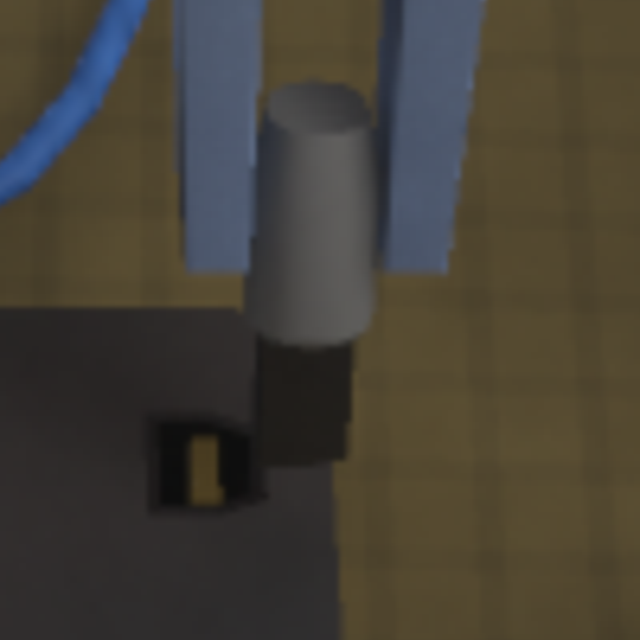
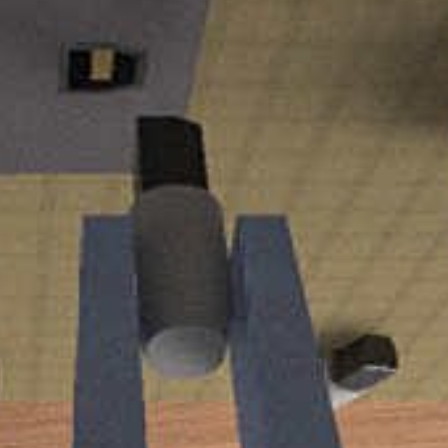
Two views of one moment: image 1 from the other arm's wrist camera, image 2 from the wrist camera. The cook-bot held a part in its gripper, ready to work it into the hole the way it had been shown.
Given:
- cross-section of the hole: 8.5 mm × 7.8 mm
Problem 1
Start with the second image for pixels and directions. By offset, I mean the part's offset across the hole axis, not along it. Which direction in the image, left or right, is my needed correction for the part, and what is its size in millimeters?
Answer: Left, 7 mm
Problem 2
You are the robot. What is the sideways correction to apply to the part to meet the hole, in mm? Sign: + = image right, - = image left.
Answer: -7 mm
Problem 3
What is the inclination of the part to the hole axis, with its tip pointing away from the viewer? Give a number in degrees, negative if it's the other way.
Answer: 19
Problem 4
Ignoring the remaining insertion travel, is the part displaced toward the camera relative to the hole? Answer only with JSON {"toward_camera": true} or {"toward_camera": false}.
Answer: {"toward_camera": false}
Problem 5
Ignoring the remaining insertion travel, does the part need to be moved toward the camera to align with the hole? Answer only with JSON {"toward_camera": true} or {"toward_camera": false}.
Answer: {"toward_camera": true}
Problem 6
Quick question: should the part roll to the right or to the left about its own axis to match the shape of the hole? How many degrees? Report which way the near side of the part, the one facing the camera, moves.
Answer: 0°
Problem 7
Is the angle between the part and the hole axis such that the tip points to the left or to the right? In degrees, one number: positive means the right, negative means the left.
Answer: -1
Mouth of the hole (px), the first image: (205, 464)
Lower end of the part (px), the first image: (300, 441)
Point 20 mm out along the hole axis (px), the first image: (219, 307)
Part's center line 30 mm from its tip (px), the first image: (318, 110)
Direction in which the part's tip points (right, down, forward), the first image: [-0.03, 0.77, 0.64]
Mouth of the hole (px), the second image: (102, 70)
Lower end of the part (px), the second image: (166, 141)
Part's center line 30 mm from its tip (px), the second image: (185, 351)
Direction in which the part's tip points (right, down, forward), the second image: [0.00, -0.77, 0.64]
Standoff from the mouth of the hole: 7 mm
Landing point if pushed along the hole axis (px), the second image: (163, 85)
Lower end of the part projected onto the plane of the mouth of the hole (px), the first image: (293, 496)
